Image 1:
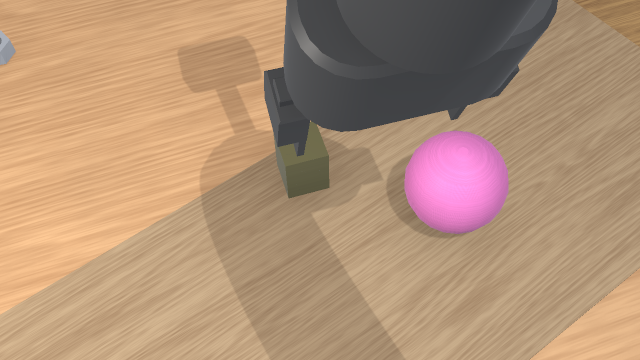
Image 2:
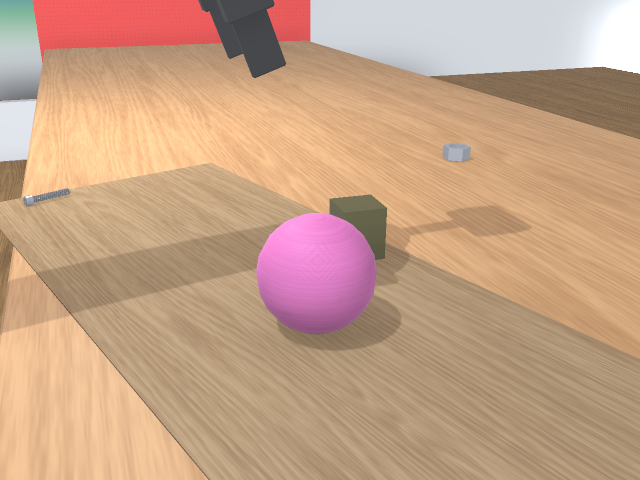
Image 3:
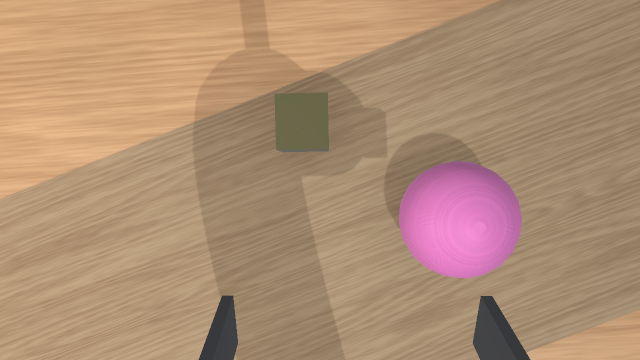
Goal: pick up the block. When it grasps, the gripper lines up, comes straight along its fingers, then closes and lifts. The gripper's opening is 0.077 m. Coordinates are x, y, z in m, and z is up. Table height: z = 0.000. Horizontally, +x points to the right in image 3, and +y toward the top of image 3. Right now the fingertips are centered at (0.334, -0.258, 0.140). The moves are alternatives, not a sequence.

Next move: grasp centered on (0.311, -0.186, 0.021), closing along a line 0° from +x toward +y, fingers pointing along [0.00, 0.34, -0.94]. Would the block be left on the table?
No

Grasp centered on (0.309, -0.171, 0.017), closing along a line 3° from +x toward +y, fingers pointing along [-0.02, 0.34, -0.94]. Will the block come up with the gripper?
Yes.

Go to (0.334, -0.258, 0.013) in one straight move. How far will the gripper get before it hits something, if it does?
About 0.093 m

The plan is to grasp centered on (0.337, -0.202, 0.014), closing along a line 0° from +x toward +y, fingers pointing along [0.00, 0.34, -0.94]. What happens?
A finger hits the ball on the way in.

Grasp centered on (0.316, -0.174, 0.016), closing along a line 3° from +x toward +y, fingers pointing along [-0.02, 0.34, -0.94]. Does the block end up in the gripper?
Yes.

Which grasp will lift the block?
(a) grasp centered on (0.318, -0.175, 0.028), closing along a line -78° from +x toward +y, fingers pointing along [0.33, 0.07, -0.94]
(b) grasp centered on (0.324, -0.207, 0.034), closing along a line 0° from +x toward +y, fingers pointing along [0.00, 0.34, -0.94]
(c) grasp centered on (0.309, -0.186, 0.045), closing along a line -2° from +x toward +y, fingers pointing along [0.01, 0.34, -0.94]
(a)

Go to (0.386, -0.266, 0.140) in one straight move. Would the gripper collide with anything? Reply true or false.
false

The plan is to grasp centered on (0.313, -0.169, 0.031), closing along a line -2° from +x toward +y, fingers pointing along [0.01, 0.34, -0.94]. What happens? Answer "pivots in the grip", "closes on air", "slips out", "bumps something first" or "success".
success

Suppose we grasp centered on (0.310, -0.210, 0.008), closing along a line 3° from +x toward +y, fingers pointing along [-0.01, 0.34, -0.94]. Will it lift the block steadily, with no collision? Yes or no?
No

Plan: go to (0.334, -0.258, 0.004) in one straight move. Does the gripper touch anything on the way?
Yes.
